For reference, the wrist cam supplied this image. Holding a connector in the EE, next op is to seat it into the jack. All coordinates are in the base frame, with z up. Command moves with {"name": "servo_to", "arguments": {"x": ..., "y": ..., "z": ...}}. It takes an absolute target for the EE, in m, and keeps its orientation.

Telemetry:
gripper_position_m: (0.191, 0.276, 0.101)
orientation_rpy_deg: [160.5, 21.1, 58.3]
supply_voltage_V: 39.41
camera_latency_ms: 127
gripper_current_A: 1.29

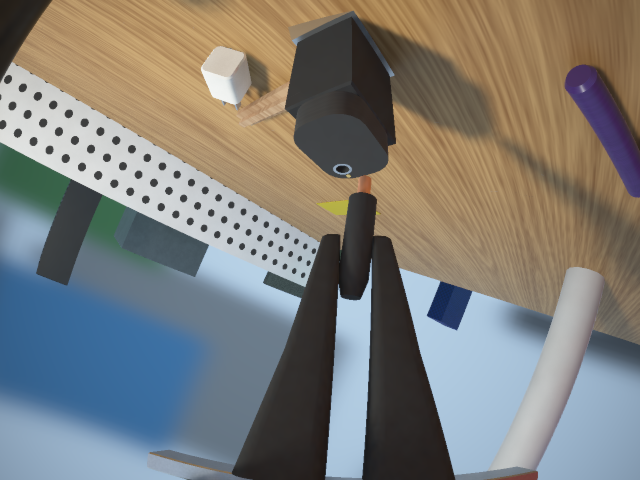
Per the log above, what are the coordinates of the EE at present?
(0.191, 0.276, 0.101)
